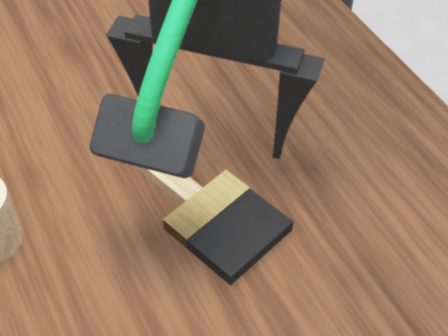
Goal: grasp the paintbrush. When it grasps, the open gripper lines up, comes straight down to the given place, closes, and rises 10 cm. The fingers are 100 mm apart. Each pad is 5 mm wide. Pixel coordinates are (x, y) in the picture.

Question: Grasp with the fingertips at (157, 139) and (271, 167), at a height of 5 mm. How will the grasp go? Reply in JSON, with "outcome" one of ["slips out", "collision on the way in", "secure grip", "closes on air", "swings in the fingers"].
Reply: {"outcome": "closes on air"}
